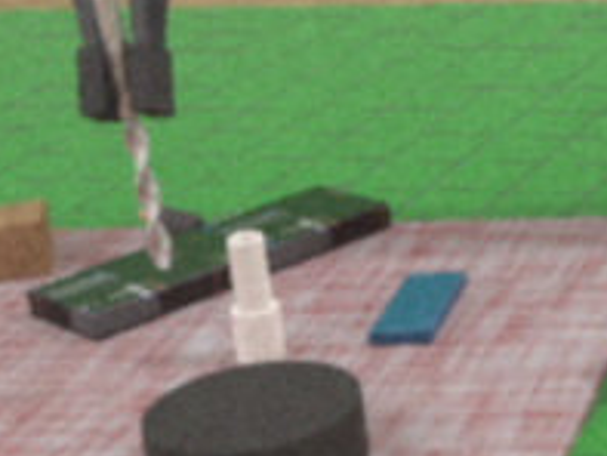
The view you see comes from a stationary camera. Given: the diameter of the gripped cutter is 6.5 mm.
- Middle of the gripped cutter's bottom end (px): [162, 265]
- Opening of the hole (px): [244, 237]
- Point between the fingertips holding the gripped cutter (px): [128, 116]
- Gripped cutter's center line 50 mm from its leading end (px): [127, 100]
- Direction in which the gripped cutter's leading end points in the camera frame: [0.15, 0.96, 0.25]
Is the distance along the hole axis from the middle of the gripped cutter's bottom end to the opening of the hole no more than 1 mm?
Yes
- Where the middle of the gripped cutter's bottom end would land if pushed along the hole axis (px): [162, 265]
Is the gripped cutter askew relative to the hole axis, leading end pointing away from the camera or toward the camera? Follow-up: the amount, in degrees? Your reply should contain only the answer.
Away, 2 deg
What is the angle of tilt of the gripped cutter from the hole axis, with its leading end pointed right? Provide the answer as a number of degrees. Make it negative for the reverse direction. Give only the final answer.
3
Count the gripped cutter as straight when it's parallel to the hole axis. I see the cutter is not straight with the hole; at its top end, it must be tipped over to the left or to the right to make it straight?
It must be tipped to the right.
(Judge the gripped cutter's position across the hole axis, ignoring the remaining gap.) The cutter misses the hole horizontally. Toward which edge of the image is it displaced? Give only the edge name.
left
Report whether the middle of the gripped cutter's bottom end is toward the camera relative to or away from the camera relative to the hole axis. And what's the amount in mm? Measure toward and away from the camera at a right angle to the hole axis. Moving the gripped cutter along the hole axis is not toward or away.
Unclear from this view: probably between 18 mm toward and 6 mm toward. A closer look or another angle would help.
